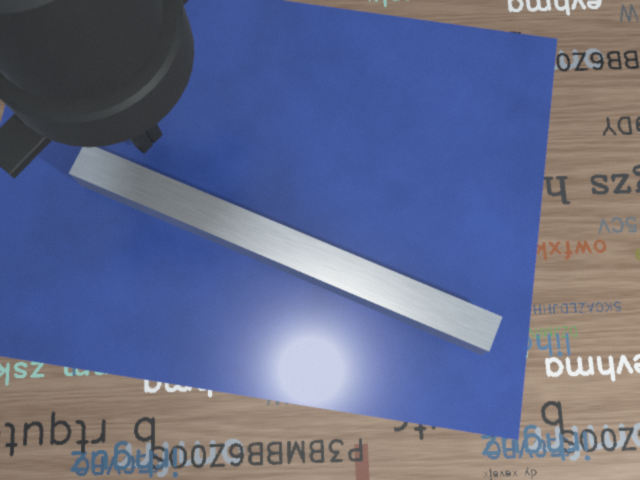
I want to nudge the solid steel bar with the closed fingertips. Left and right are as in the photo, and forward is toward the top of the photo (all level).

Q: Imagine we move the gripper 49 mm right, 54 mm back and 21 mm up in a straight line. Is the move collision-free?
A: No
